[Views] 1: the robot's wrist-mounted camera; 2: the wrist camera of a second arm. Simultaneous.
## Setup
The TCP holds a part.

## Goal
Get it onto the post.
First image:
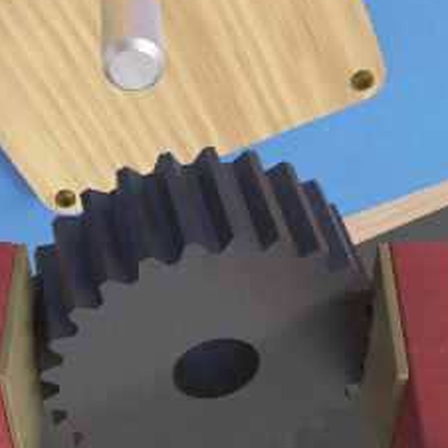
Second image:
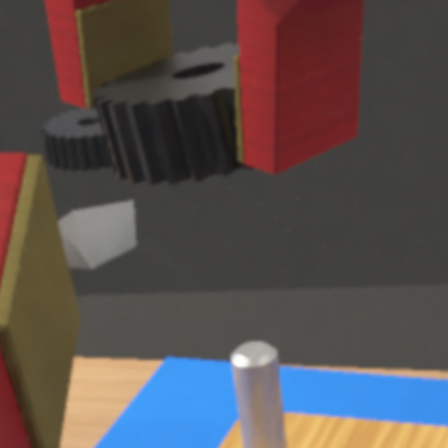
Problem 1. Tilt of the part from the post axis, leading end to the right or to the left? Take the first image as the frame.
left
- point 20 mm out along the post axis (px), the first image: (138, 155)
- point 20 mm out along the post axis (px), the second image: (242, 261)
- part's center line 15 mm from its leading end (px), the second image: (198, 72)
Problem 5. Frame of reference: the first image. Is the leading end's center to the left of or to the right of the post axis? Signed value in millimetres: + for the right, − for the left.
5.6
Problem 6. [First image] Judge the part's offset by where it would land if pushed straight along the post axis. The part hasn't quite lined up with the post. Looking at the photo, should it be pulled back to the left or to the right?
It should be pulled back to the left.
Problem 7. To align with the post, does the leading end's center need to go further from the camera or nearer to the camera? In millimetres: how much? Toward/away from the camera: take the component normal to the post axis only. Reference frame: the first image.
nearer, 2.4 mm
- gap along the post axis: 42.4 mm
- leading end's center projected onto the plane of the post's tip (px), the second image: (241, 338)
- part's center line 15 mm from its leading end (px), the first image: (215, 366)
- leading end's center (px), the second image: (216, 147)
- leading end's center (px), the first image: (190, 279)
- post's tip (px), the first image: (133, 69)
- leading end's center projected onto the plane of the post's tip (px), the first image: (171, 80)
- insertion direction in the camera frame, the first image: [-0.08, -0.76, 0.65]
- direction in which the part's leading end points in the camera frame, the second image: [0.19, 0.90, 0.39]
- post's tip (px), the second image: (253, 349)
